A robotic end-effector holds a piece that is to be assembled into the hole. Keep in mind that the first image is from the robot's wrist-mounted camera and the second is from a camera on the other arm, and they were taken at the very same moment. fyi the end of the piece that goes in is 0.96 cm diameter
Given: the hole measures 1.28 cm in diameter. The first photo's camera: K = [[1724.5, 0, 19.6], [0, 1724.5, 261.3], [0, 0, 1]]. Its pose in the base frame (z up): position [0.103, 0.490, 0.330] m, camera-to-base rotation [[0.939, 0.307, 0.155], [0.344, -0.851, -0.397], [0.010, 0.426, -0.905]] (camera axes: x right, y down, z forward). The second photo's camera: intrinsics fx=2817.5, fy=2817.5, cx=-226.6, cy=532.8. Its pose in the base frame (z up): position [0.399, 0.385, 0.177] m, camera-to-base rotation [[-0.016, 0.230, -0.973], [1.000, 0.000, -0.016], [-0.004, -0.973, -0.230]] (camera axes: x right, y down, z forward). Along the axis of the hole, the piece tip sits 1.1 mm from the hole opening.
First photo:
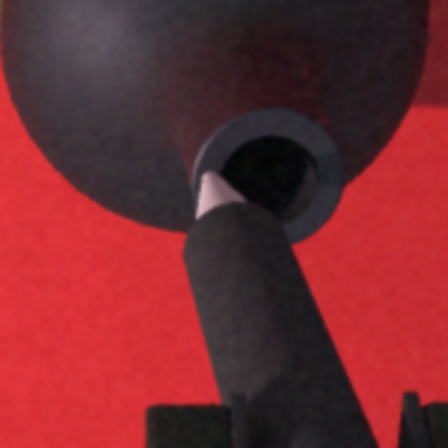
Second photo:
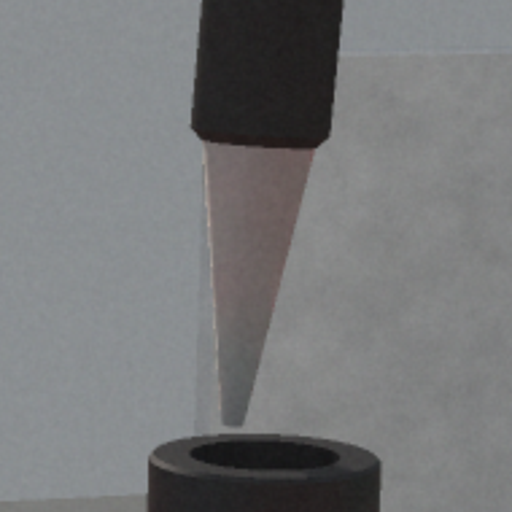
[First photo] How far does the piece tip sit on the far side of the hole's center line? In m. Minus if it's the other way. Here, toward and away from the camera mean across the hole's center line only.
-0.0035

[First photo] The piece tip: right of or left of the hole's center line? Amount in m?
left, 0.0068 m

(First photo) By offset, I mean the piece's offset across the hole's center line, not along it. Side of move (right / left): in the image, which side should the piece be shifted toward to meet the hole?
Right

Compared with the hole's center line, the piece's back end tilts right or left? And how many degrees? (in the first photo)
right, 1°

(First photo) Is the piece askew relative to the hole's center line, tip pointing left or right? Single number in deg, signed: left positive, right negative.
1

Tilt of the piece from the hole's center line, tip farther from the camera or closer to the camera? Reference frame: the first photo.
farther
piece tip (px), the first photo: (210, 178)
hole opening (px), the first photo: (268, 182)
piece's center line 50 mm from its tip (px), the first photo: (266, 339)
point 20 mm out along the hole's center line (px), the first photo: (293, 248)
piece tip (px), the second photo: (232, 425)
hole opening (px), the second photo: (264, 455)
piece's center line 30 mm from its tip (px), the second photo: (264, 80)
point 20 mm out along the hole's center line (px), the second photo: (273, 220)
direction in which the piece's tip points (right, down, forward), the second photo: [-0.06, 0.98, 0.21]
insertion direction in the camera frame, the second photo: [0.00, 0.97, 0.23]
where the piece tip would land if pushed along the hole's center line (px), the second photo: (231, 437)
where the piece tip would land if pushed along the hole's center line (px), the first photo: (209, 175)
